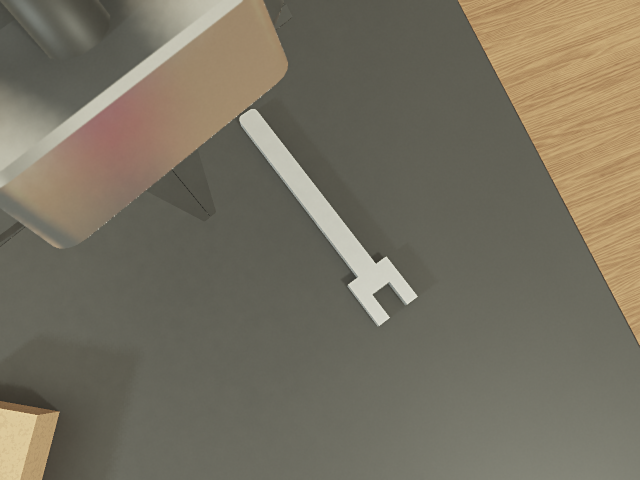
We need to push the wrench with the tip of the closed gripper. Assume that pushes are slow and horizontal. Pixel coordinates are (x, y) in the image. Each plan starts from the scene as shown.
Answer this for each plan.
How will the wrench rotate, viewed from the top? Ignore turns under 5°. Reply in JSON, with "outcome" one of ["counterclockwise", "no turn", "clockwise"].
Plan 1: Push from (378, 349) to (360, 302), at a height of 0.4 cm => {"outcome": "no turn"}
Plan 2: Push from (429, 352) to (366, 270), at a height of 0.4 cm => {"outcome": "no turn"}
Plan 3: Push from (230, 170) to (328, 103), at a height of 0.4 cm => {"outcome": "clockwise"}
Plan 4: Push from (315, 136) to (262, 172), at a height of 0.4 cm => {"outcome": "counterclockwise"}
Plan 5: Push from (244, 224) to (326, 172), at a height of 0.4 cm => {"outcome": "clockwise"}
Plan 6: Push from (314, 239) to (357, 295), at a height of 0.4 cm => {"outcome": "no turn"}
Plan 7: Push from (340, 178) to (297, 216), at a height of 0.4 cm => {"outcome": "counterclockwise"}
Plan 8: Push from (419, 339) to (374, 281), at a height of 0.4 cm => {"outcome": "no turn"}
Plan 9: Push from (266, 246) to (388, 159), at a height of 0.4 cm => {"outcome": "clockwise"}
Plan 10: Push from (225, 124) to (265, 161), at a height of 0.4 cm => {"outcome": "no turn"}
